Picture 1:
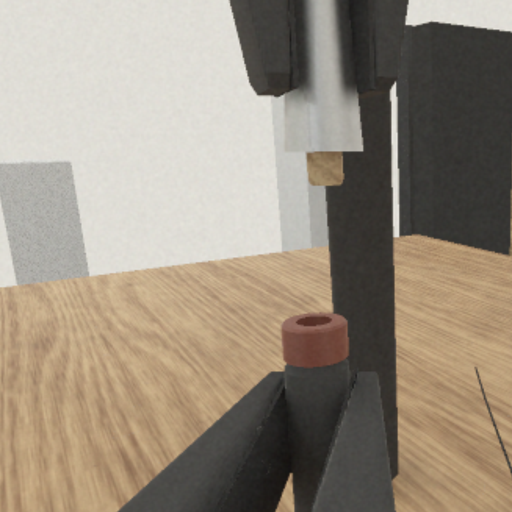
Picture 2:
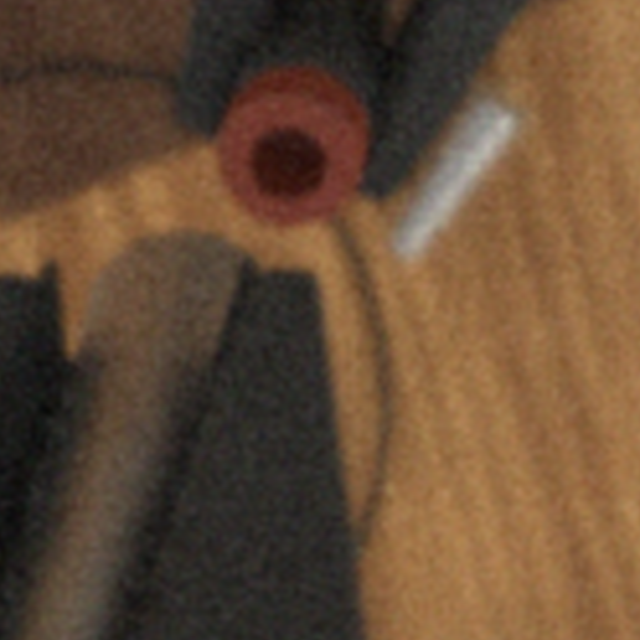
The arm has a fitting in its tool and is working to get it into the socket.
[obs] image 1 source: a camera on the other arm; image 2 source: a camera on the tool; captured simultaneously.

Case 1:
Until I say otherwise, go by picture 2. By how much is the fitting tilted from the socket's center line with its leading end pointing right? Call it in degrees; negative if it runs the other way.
0
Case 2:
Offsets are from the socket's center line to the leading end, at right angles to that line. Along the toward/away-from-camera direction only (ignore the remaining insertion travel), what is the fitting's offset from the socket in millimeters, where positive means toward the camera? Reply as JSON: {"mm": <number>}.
{"mm": 1}
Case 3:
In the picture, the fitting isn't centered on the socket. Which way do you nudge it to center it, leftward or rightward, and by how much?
Rightward, 3 mm
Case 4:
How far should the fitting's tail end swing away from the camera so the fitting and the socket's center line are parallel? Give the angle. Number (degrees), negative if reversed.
0
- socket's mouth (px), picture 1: (314, 320)
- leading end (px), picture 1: (326, 184)
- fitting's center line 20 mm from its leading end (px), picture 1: (318, 37)
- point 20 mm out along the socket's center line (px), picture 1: (306, 191)
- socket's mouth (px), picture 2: (288, 164)
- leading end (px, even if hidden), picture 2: (201, 279)
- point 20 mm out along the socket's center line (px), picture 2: (248, 302)
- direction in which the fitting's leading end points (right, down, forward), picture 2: [-0.01, -0.34, 0.94]
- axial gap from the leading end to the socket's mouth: 21 mm
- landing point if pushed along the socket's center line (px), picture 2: (250, 136)
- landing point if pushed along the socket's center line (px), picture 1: (333, 322)
